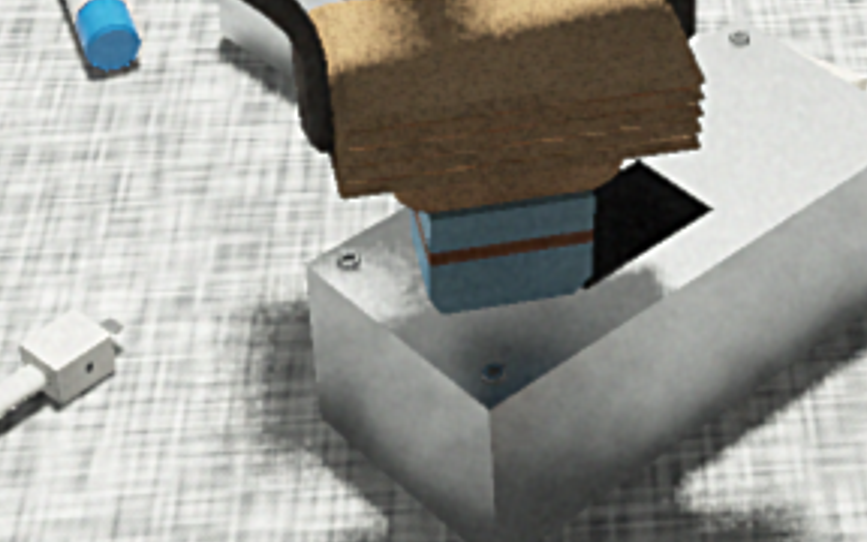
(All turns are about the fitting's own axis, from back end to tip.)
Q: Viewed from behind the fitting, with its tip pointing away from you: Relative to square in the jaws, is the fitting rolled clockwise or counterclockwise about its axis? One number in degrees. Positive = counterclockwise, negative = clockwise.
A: -11
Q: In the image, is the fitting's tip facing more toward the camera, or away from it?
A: Away
